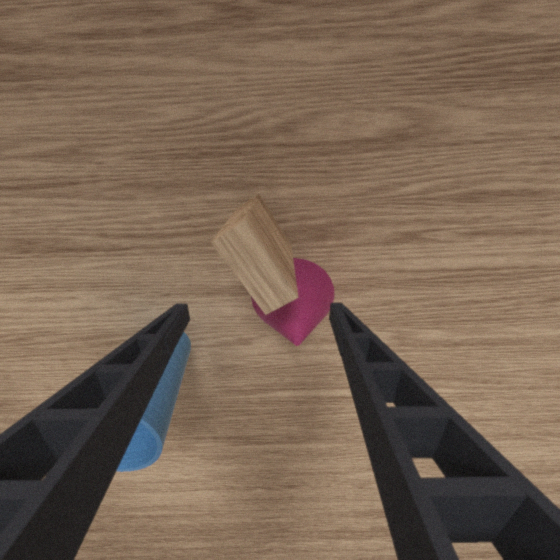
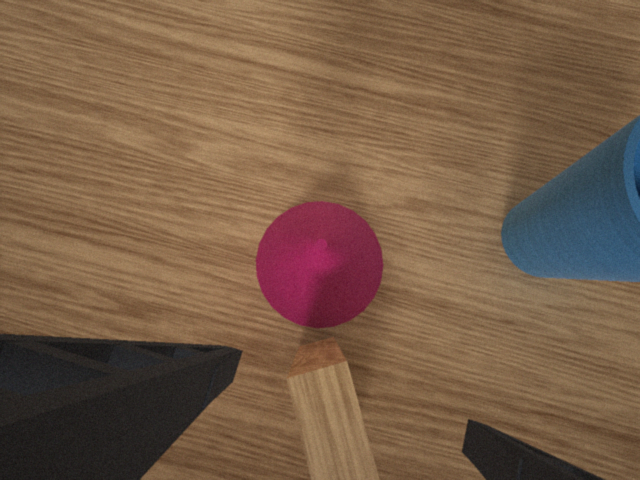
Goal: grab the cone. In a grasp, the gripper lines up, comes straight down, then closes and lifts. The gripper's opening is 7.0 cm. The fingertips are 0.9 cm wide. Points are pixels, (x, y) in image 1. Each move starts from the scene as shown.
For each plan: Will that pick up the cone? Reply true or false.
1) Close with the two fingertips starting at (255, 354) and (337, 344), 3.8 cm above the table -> false
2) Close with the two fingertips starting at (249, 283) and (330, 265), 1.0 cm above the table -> false
